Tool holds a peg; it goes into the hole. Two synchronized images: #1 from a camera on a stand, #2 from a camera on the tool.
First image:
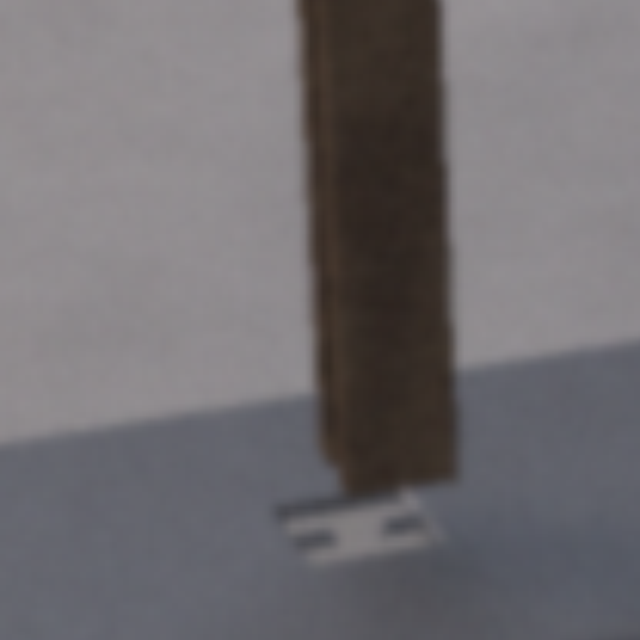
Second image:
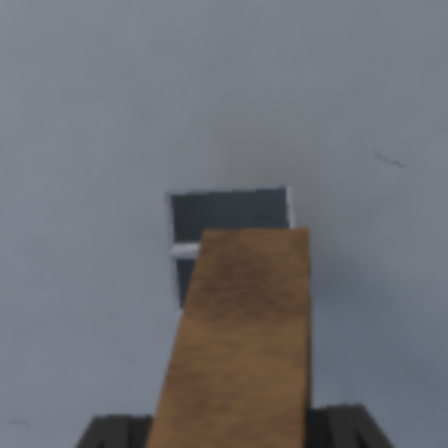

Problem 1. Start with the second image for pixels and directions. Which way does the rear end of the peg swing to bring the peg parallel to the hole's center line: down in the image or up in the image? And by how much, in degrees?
0.0°

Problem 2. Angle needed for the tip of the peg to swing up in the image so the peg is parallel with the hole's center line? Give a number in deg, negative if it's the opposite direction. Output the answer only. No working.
0.0

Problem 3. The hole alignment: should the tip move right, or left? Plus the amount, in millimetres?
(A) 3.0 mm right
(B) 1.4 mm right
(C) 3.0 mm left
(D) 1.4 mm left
C

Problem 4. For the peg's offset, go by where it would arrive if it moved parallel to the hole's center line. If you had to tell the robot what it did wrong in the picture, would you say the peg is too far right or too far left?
I'd say it's too far right.

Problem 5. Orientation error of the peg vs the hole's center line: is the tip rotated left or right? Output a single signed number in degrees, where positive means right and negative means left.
-0.4

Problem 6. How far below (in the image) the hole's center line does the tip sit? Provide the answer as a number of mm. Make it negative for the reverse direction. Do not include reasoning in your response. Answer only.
+1.7

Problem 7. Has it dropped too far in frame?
Yes

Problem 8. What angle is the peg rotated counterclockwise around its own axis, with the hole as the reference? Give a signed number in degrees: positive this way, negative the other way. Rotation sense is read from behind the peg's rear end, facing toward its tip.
-2.2
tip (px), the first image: (388, 466)
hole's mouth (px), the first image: (357, 524)
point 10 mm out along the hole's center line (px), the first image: (352, 430)
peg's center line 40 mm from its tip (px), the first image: (371, 78)
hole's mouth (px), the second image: (232, 249)
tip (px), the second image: (258, 280)
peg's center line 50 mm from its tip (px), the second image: (239, 429)
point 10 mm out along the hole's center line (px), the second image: (227, 271)
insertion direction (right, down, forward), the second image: [0.07, -0.06, 1.00]
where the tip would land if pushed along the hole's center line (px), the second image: (260, 266)
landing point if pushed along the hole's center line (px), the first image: (392, 527)
